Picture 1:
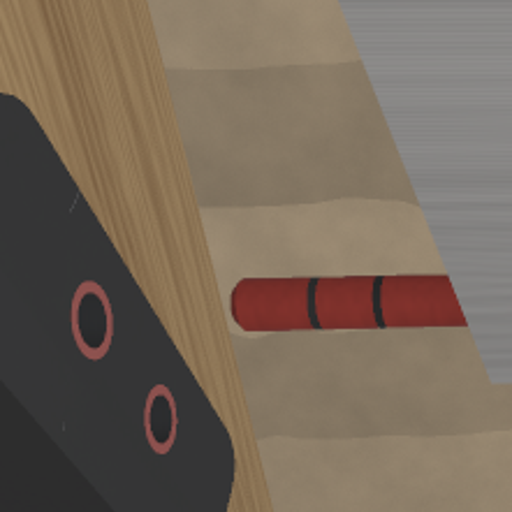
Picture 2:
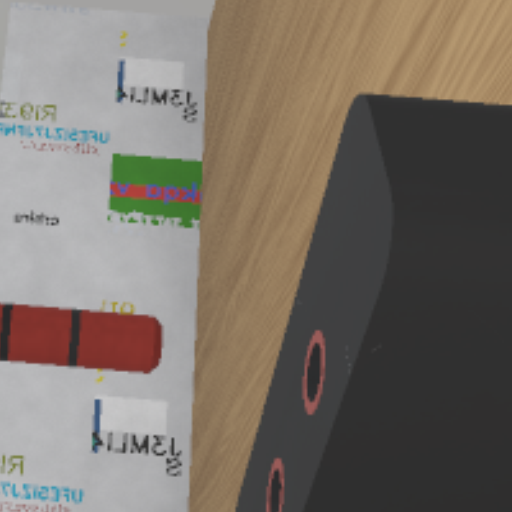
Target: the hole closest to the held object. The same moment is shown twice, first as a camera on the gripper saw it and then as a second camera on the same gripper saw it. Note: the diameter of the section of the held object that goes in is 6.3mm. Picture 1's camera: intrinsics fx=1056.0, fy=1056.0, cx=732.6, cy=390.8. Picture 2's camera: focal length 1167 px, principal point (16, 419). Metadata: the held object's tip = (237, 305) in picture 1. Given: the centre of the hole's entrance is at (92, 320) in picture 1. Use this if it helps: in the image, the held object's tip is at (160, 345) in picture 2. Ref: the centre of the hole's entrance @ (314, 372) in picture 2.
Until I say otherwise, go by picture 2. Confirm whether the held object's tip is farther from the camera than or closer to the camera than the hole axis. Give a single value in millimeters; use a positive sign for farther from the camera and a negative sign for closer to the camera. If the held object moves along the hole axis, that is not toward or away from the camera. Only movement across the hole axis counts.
-1.4

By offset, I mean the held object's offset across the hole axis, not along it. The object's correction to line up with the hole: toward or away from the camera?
Away

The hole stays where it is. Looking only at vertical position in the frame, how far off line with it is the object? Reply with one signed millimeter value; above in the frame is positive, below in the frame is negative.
+1.5 mm

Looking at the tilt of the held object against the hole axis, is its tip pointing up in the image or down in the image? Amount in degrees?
0°
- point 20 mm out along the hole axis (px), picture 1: (265, 316)
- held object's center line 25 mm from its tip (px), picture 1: (450, 300)
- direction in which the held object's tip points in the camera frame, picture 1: [-1.00, 0.03, -0.08]
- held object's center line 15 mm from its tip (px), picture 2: (24, 333)
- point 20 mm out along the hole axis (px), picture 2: (134, 356)
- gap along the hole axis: 17.4 mm
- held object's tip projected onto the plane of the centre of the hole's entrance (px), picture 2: (318, 359)
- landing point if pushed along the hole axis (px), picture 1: (84, 309)

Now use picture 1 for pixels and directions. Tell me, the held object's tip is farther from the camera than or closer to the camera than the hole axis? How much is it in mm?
closer, 1.5 mm

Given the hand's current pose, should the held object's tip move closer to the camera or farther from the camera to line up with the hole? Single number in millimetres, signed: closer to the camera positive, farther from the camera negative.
-1.5
